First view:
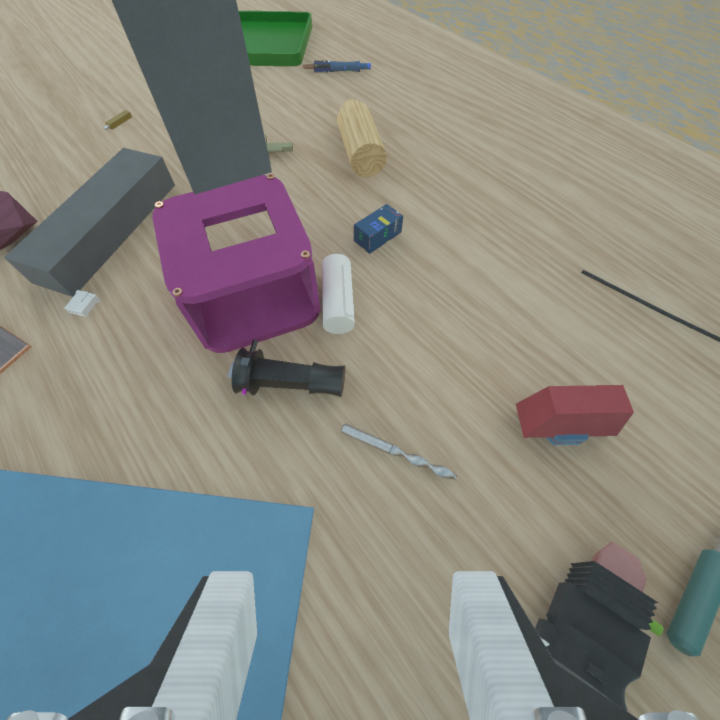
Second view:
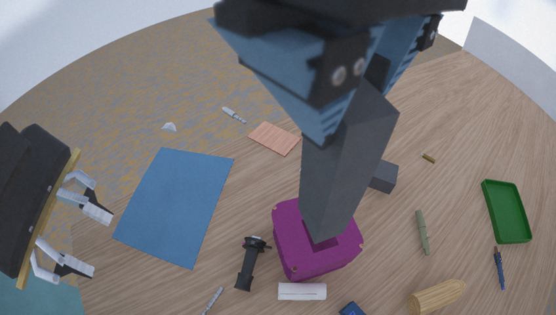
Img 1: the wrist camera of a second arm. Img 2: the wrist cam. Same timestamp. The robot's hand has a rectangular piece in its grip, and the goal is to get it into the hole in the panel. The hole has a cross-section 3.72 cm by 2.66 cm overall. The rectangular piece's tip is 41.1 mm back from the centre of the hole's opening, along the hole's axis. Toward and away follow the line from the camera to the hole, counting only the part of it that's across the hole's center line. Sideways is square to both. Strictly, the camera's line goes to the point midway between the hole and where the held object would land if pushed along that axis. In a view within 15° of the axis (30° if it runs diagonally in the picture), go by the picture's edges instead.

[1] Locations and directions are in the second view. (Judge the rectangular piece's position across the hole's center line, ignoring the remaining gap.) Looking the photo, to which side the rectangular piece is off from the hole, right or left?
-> Left
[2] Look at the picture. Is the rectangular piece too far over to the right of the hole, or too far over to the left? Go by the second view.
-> left
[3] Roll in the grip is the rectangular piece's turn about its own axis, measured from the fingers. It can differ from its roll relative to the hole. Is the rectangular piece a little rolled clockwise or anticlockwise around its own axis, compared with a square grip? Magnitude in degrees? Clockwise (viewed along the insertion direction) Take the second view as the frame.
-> 22 degrees clockwise
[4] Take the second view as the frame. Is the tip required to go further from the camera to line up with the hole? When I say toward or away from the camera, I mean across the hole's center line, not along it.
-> Yes
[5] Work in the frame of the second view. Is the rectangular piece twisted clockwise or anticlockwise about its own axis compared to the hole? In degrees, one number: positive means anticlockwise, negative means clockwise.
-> 3
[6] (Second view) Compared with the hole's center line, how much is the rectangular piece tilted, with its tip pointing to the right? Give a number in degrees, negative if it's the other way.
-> 1
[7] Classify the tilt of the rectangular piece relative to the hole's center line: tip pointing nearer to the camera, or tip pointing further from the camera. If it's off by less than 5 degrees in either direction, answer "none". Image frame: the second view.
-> none
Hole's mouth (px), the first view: (238, 226)
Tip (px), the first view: (226, 166)
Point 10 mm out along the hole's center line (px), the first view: (234, 212)
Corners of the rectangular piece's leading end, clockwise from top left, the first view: (181, 161), (255, 141), (272, 172), (194, 194)
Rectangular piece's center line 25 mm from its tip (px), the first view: (209, 112)
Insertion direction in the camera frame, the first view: [0.01, 0.51, 0.86]
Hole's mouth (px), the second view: (319, 232)
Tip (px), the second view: (320, 219)
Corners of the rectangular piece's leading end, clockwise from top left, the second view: (297, 206), (324, 197), (343, 232), (314, 244)
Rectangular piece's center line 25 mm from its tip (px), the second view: (324, 205)
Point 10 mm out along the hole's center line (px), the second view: (321, 228)
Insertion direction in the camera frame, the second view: [0.00, 0.63, 0.78]
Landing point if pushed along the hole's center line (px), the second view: (314, 237)
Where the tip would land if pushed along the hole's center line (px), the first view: (247, 233)
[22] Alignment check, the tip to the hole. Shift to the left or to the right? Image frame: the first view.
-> Left
